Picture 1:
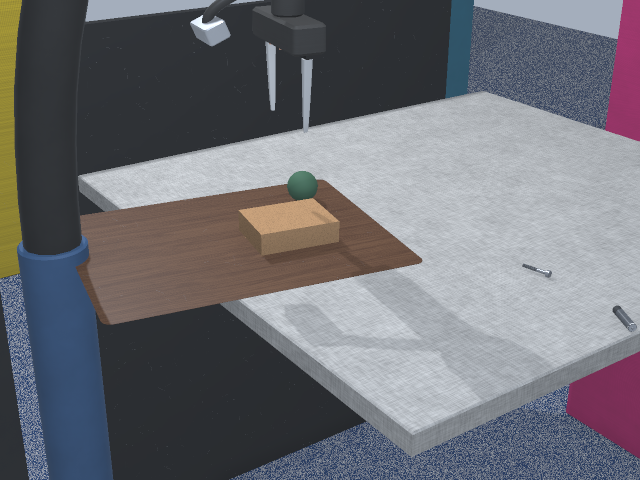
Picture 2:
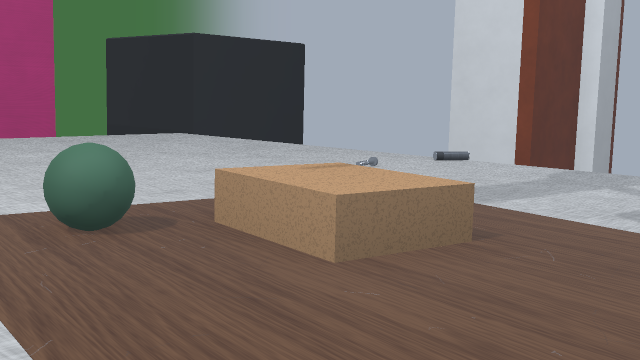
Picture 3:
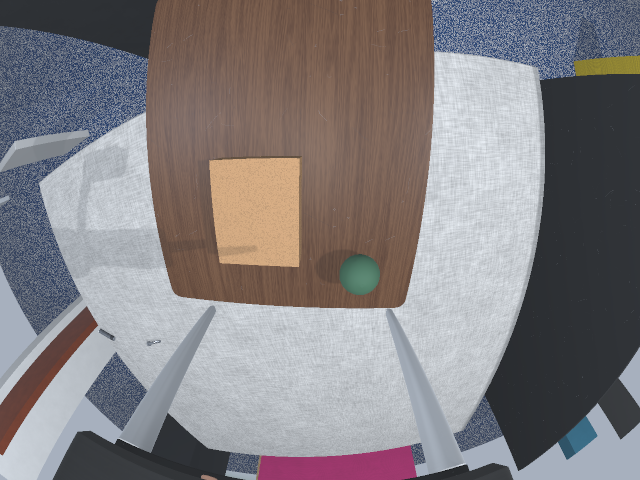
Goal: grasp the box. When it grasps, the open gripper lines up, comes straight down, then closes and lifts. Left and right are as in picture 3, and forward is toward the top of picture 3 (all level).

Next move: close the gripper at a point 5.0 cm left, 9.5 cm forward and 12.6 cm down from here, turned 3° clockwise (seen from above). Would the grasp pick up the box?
No
